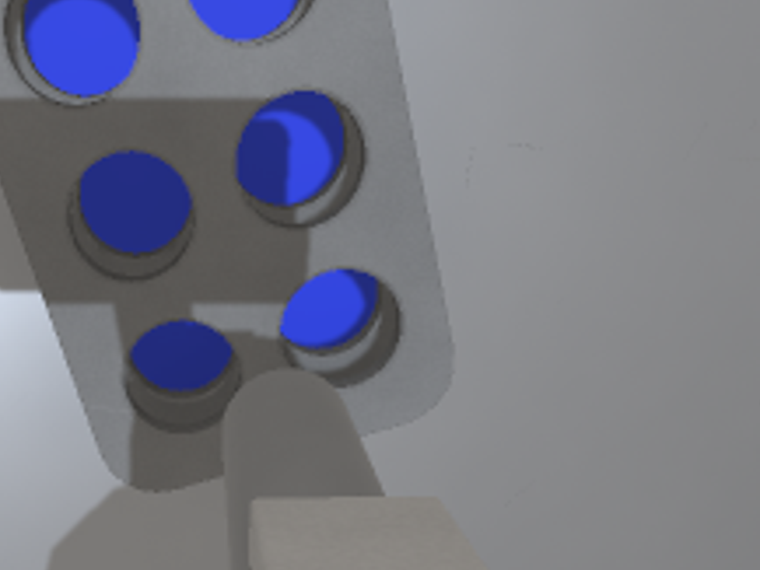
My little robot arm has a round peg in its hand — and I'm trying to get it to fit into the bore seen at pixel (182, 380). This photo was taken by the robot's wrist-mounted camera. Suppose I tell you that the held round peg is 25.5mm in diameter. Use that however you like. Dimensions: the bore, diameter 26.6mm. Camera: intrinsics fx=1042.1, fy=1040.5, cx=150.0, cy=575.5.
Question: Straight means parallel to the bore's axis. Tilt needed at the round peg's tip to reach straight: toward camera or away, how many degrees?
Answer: Toward, 3°

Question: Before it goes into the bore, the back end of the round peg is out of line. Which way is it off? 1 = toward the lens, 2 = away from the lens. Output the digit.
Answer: 1

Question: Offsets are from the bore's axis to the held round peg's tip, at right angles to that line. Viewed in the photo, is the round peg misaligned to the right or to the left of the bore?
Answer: Right

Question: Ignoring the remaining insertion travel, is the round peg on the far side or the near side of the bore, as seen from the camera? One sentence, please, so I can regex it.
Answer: It is on the far side.

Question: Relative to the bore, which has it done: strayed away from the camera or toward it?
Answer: away

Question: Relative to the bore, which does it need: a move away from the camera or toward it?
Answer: toward
